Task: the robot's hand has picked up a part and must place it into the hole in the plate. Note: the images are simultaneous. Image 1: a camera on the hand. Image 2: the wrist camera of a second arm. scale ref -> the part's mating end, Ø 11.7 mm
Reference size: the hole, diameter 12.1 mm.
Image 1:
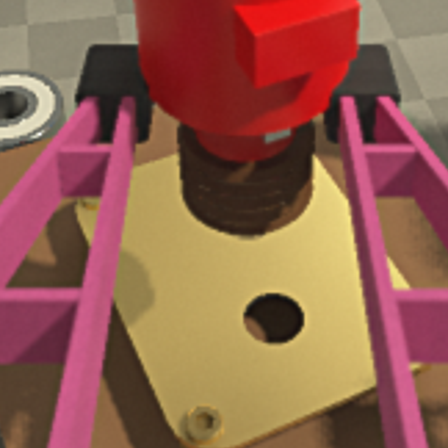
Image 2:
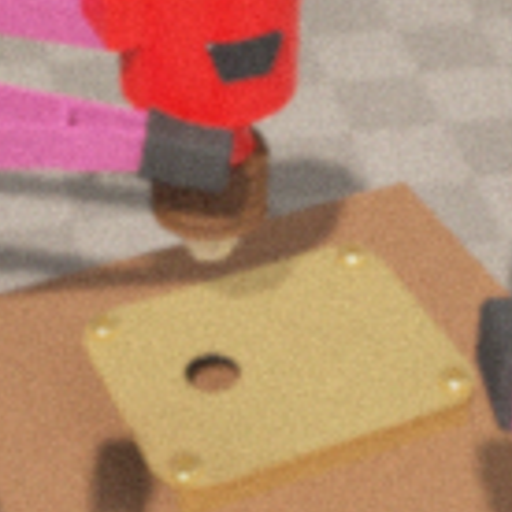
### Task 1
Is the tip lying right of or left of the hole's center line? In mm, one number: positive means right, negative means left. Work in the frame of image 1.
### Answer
-5.4
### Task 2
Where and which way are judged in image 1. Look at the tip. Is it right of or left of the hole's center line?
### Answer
Left
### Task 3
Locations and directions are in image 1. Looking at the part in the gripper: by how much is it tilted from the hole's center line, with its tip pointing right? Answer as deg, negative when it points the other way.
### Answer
1
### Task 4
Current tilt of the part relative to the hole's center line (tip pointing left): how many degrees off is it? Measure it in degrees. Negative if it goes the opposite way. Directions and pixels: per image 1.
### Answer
-1
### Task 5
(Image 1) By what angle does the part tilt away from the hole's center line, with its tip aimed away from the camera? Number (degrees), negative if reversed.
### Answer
0
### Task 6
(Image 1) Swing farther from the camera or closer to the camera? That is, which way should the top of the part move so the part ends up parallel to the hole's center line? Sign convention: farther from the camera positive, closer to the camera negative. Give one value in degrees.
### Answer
0
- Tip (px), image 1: (247, 223)
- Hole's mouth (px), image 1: (273, 318)
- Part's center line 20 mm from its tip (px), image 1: (246, 143)
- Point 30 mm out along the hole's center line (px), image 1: (278, 217)
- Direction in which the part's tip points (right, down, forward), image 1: [0.02, 0.76, 0.65]
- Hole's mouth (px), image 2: (212, 372)
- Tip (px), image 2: (209, 248)
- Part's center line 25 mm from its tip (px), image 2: (209, 140)
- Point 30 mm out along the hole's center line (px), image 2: (210, 259)
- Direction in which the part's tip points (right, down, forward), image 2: [0.00, 0.76, 0.65]
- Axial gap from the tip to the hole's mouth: 28.6 mm
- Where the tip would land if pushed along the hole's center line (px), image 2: (211, 354)
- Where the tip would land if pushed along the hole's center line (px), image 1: (246, 319)
